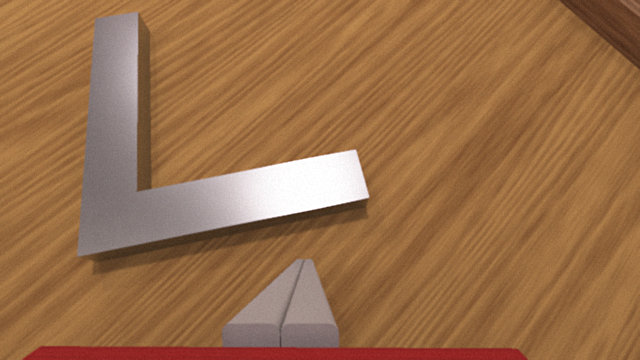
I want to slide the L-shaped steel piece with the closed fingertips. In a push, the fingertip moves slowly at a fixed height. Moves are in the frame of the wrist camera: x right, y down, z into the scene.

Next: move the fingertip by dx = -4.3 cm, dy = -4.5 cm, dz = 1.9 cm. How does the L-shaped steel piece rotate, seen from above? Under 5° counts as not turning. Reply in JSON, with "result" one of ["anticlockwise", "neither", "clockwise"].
{"result": "anticlockwise"}
